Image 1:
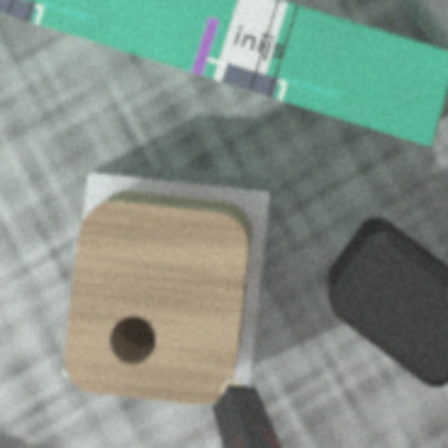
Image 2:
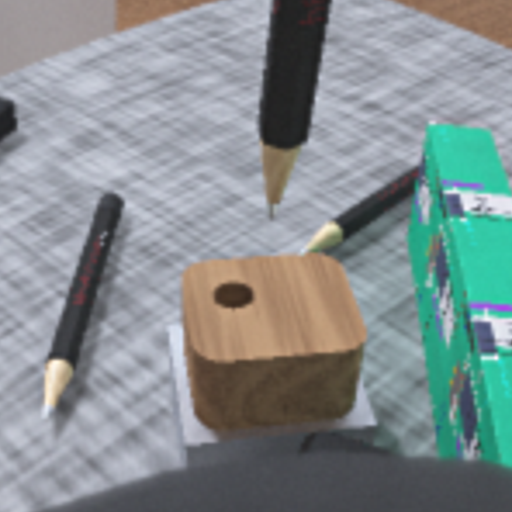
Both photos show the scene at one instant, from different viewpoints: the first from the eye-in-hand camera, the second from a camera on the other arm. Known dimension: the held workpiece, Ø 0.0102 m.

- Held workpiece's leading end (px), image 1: [228, 380]
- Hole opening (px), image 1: [132, 340]
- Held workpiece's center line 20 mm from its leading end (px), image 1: [238, 407]
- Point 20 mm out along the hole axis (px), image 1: [120, 360]
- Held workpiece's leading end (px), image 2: [270, 218]
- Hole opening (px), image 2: [233, 295]
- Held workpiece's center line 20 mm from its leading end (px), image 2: [280, 143]
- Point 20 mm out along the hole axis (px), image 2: [235, 231]
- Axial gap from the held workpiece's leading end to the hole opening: 40.3 mm
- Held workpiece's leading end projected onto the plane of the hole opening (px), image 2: [262, 358]
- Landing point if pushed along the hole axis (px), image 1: [238, 336]

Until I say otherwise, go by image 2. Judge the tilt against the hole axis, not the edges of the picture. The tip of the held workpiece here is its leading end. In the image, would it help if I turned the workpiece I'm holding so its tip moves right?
Yes

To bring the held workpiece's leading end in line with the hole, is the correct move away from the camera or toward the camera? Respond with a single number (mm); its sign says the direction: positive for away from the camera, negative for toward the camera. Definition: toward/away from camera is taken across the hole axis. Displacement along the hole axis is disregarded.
23.4

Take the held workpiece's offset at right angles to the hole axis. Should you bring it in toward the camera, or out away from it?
Out away from it

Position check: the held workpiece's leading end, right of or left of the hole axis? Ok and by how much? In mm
7.8 mm right

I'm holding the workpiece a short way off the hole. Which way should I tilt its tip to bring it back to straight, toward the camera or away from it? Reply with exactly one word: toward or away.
toward

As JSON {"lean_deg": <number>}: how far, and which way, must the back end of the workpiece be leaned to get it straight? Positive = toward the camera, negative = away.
{"lean_deg": -8}
